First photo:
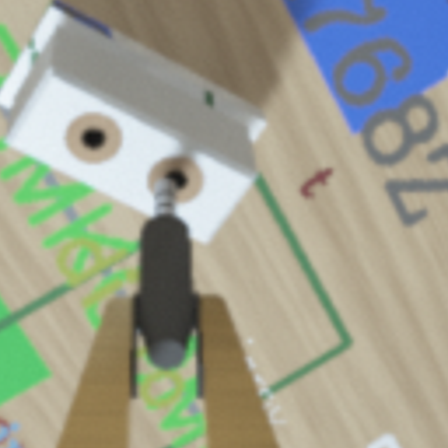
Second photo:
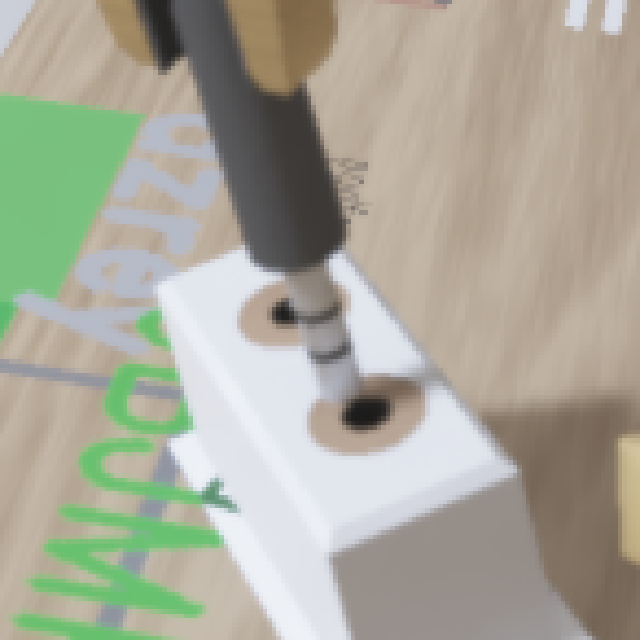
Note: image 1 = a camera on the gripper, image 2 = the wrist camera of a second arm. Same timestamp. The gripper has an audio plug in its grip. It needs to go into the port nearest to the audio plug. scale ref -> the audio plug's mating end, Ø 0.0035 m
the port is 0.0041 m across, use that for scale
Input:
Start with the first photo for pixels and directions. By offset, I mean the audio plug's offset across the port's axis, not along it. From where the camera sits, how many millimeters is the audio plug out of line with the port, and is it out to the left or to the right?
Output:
2 mm, to the left
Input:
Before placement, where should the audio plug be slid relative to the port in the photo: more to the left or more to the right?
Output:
It should be slid more to the right.
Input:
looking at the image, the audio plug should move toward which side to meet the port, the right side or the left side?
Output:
the right side
